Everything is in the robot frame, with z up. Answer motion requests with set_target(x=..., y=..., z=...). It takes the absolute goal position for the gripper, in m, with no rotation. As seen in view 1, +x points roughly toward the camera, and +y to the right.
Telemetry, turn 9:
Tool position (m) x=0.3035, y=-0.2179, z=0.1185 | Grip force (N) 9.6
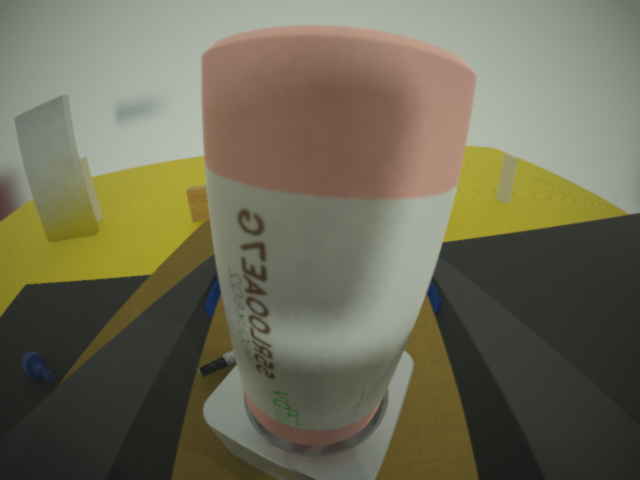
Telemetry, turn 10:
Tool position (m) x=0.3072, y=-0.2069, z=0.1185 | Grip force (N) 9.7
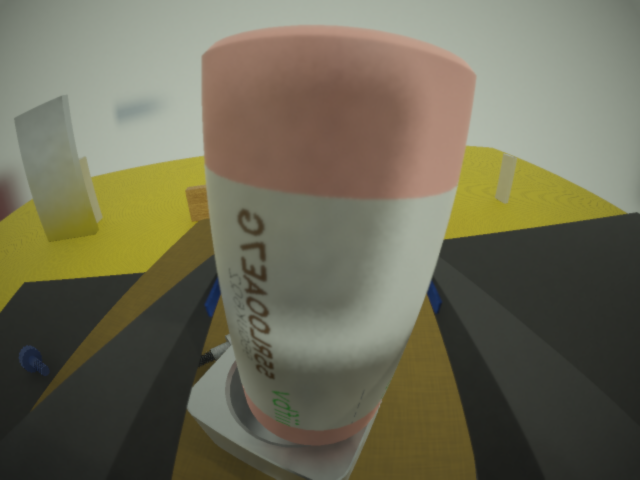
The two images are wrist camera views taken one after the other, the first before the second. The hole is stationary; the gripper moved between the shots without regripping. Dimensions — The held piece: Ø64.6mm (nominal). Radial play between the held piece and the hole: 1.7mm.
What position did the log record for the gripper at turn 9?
x=0.3035, y=-0.2179, z=0.1185

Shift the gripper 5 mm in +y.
set_target(x=0.3072, y=-0.2019, z=0.1185)
